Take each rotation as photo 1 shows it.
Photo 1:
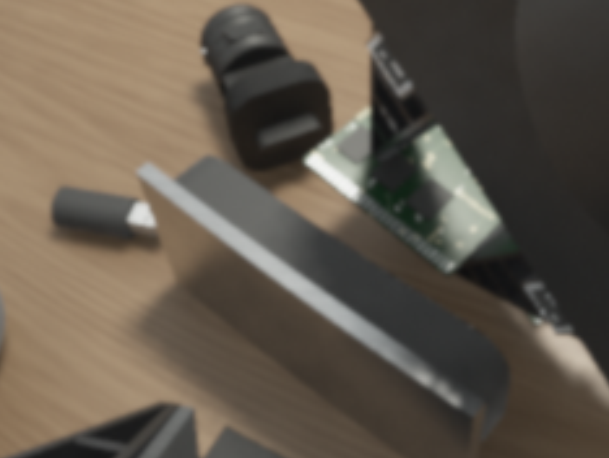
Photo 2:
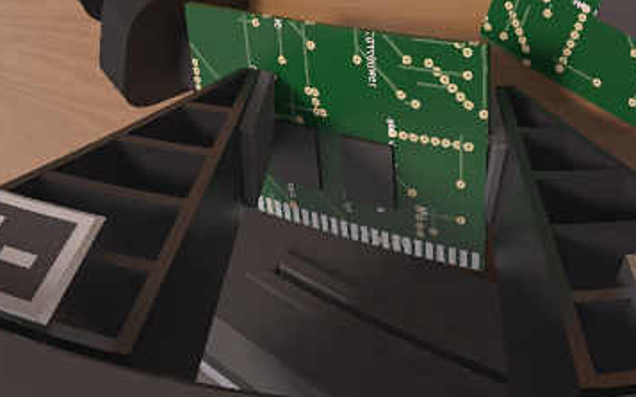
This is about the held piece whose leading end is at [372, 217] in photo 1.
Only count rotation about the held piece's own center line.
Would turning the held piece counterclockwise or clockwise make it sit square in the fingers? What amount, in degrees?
26° clockwise
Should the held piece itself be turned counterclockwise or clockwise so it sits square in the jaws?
clockwise
